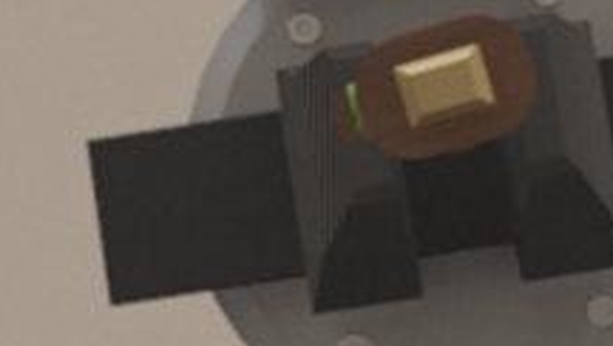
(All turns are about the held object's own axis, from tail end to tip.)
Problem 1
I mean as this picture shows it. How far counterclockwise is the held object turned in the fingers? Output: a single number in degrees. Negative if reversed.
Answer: 7.3
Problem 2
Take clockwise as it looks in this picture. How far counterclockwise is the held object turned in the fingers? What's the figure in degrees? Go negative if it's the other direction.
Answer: 7.3
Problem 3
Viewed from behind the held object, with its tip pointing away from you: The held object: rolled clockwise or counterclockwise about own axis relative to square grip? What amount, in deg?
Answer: Clockwise, 7.3°
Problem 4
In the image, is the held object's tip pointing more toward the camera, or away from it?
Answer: Toward
